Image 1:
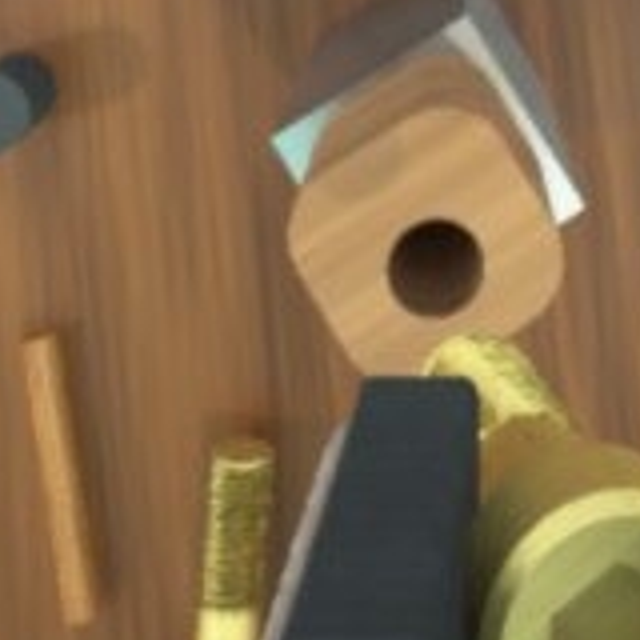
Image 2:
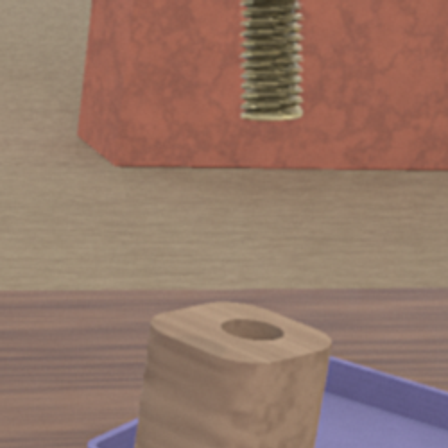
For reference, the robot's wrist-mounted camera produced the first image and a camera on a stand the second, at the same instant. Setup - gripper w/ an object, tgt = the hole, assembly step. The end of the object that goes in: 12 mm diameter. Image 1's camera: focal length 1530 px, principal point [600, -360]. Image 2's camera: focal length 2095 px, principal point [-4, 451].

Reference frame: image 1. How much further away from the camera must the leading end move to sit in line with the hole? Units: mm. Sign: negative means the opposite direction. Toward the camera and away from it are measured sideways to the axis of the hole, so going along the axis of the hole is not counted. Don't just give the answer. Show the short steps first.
Image 1: leading end at [474, 392], hole at [435, 268]
Image 2: leading end at [271, 117], hole at [252, 329]
Let g be the gap along the axis, d the offset away from image 1's camera, and s the offset to the right in image 1
s ≈ 3.9 mm
In image 1 it looks 11.7 mm out along the axis: 0.31 g + 0.95 d - 0.03 s = 11.7
In image 2 it looks 40.2 mm out along the axis: 0.95 g + 0.12 d + 0.29 s = 40.2
Solving: g = 41.3 mm, d = -1.0 mm
Answer: 1.0

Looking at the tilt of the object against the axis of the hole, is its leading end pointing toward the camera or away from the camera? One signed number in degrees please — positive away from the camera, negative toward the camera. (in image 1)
6

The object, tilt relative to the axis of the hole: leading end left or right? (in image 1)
Left
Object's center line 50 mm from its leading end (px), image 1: [593, 600]
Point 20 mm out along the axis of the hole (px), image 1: [435, 326]
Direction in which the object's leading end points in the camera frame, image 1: [-0.24, 0.18, 0.95]
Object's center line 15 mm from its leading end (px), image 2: [271, 36]
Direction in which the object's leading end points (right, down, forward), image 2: [0.04, 0.96, 0.27]
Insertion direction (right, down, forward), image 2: [-0.09, 0.92, 0.38]
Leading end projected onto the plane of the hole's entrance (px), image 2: [241, 322]
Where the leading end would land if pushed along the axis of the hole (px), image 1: [466, 259]

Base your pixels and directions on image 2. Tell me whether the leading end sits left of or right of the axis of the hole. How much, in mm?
Left, 2.3 mm

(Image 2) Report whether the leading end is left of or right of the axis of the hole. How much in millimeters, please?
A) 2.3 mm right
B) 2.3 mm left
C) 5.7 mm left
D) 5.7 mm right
B
